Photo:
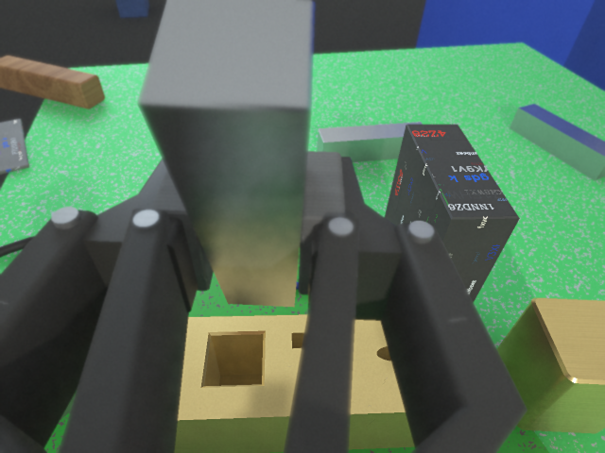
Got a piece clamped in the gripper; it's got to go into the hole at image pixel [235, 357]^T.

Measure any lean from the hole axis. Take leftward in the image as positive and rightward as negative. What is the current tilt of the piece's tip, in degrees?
-3°
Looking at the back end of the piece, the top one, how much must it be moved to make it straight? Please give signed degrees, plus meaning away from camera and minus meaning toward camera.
+19°
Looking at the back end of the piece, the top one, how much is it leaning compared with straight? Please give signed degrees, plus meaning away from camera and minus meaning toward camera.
-19°
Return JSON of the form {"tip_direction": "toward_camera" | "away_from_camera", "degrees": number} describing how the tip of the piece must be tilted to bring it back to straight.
{"tip_direction": "toward_camera", "degrees": 19}
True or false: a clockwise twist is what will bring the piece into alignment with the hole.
False
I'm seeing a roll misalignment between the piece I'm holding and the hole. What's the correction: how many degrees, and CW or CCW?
4° CCW
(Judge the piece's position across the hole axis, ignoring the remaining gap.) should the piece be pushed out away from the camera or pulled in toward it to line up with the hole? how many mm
pulled in toward the camera, 2.3 mm
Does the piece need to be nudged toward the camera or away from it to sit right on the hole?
Toward it
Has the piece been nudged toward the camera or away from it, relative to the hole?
Away from it
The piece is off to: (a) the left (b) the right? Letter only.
b
